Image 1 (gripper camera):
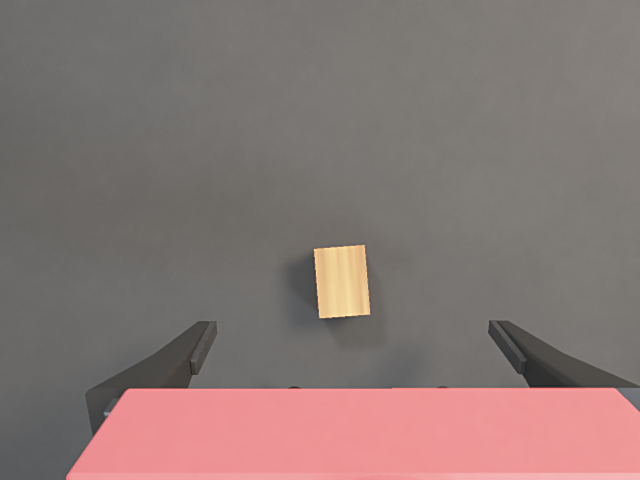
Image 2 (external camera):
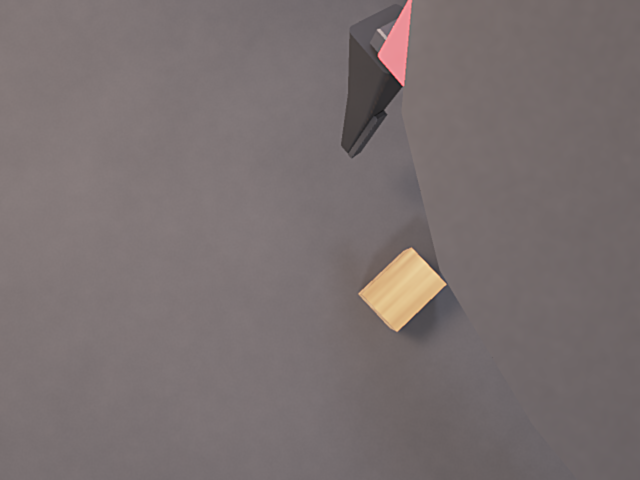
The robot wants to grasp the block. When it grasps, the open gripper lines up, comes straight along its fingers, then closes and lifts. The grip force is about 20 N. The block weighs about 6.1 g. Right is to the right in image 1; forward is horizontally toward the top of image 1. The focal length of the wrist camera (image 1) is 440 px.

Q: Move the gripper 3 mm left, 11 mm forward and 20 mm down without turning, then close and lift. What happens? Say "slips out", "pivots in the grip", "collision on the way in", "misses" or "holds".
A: holds
